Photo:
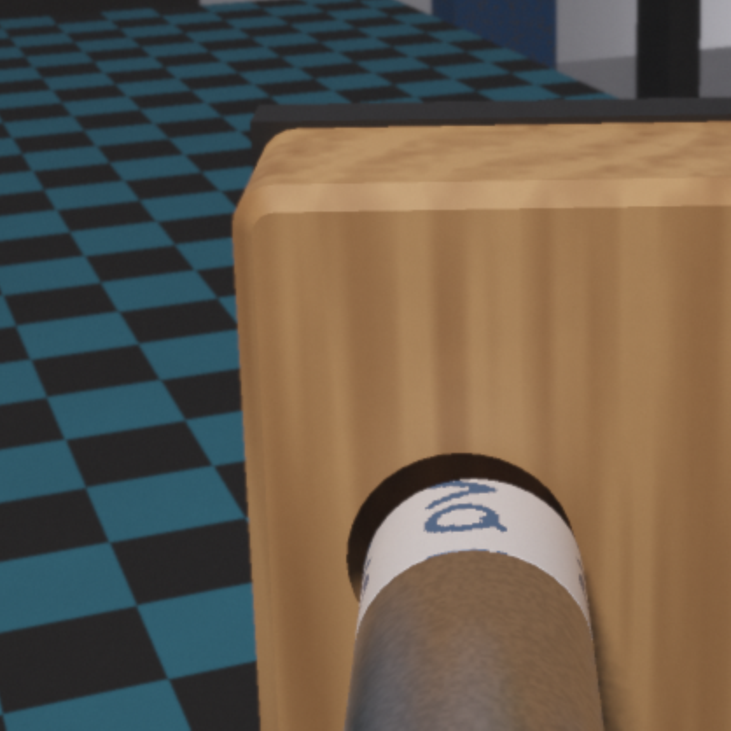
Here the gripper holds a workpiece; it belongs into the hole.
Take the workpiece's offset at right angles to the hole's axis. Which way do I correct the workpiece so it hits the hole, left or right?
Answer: left

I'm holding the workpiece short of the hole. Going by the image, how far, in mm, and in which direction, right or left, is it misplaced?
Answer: 0.8 mm, right
